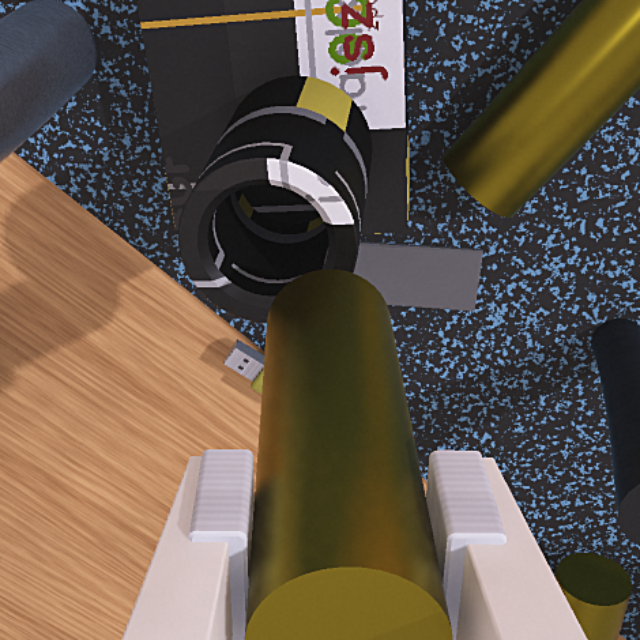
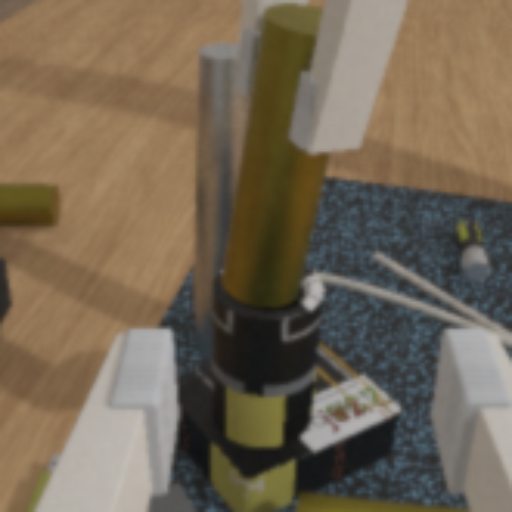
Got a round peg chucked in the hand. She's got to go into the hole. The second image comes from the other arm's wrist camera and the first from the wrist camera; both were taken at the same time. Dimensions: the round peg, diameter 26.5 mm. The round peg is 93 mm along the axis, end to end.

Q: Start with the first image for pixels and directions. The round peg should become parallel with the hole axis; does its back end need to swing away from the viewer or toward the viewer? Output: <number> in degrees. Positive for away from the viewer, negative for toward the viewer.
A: 5.8
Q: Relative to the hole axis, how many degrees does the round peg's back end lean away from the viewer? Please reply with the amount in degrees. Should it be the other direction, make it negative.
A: -5.8
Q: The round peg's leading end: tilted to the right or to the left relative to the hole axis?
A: Left
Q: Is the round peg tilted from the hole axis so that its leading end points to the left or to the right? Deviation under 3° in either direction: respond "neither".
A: Left
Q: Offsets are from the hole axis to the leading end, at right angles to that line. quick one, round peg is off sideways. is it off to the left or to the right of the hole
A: to the right
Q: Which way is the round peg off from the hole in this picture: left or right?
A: right
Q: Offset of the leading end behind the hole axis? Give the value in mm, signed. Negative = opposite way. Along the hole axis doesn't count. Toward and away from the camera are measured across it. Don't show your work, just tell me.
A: 8
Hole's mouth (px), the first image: [266, 246]
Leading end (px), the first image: [328, 326]
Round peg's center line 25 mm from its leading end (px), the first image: [332, 384]
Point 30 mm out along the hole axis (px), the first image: [244, 313]
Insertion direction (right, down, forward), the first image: [0.15, -0.54, 0.83]
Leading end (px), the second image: [261, 282]
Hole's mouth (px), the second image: [268, 286]
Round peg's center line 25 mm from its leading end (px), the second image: [273, 220]
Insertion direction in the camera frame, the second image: [-0.01, 0.86, 0.52]
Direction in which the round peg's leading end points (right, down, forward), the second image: [-0.14, 0.81, 0.57]
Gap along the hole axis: 14 mm
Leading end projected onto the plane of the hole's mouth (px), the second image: [259, 316]
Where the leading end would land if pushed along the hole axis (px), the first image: [334, 295]
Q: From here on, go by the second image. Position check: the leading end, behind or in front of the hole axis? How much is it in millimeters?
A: In front, 19 mm
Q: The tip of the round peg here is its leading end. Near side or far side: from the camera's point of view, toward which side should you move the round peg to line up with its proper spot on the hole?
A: Far side
